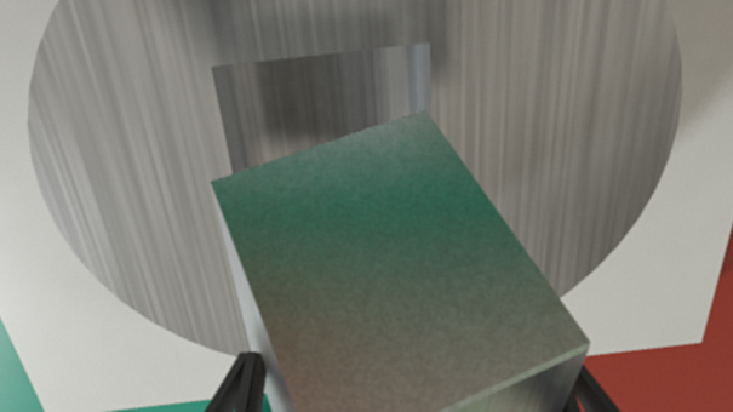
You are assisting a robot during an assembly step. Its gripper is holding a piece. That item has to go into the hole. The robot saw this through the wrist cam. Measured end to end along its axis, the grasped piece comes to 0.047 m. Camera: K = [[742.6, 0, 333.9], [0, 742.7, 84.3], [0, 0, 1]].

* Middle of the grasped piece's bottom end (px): (327, 237)
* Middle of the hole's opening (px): (334, 175)
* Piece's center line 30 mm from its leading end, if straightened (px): (339, 372)
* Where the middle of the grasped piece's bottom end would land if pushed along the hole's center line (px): (322, 176)
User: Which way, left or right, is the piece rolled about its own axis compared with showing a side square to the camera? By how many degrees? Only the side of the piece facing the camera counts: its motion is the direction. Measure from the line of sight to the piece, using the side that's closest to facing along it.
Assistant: Right, 12°
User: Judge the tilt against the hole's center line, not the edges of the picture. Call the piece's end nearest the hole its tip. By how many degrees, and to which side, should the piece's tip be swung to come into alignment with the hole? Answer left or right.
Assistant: 18 degrees, right
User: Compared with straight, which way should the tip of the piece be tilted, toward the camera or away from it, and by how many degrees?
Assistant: Away from the camera, 13°
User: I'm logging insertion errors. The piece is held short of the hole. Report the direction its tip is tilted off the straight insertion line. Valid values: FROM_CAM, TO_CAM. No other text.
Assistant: TO_CAM
